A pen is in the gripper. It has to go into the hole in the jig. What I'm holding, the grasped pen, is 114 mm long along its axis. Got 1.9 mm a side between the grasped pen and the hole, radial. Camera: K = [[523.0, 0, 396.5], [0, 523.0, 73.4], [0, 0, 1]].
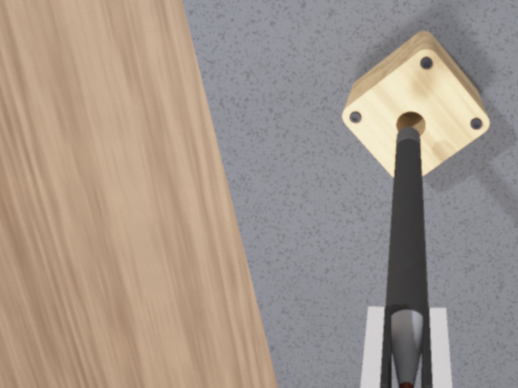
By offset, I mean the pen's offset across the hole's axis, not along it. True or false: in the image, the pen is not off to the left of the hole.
False
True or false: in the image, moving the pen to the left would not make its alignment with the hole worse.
False
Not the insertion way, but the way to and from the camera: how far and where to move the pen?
6 mm farther from the camera
